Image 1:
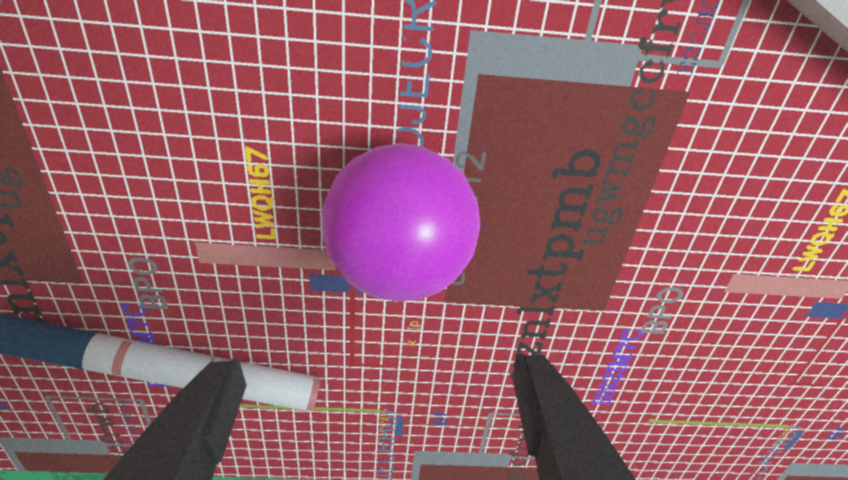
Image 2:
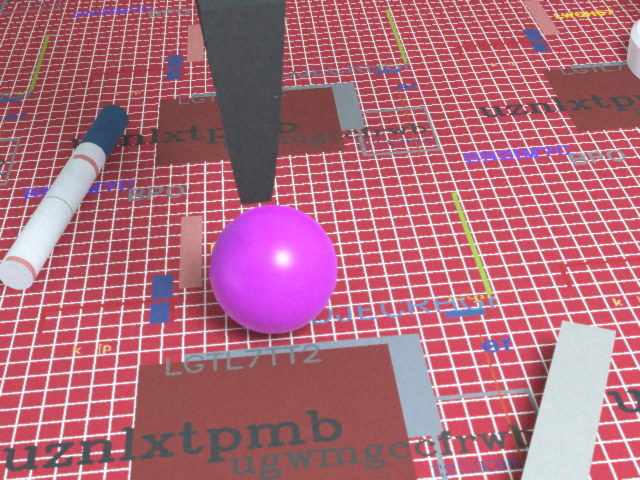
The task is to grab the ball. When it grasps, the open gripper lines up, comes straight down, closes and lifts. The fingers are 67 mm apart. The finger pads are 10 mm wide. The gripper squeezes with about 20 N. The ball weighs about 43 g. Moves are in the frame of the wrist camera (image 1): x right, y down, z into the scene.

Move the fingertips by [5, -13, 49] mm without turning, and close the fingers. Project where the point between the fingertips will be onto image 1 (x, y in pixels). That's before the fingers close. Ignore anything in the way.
[405, 295]

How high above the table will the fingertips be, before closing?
33 mm

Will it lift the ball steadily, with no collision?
No

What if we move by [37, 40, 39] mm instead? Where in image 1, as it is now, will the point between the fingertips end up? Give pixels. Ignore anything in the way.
[502, 460]

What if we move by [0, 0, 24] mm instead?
[386, 348]

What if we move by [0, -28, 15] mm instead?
[384, 253]

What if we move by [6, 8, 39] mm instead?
[409, 361]

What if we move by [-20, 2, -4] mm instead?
[295, 380]

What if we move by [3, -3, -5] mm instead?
[390, 362]

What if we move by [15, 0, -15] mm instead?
[443, 386]

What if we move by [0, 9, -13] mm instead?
[373, 425]
